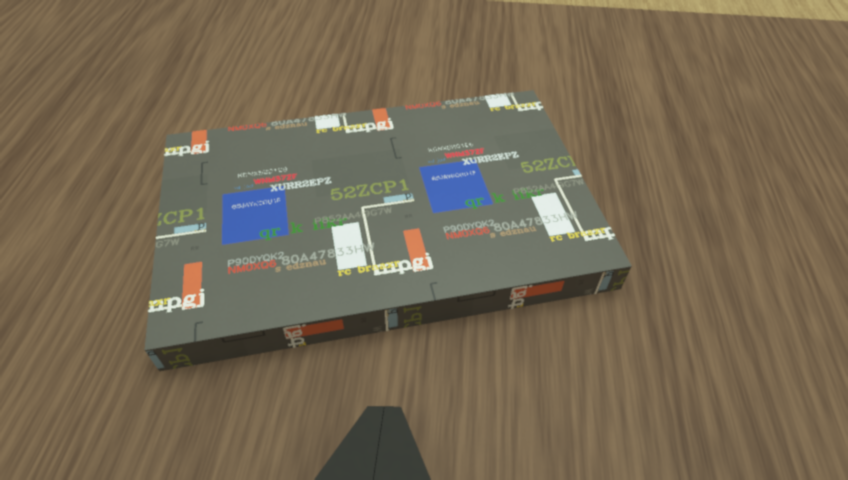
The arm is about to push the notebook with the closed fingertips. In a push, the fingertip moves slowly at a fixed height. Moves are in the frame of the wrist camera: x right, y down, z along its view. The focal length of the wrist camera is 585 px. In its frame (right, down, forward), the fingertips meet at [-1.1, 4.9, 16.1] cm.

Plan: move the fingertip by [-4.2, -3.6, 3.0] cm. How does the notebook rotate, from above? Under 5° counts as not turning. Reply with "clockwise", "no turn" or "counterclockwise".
clockwise
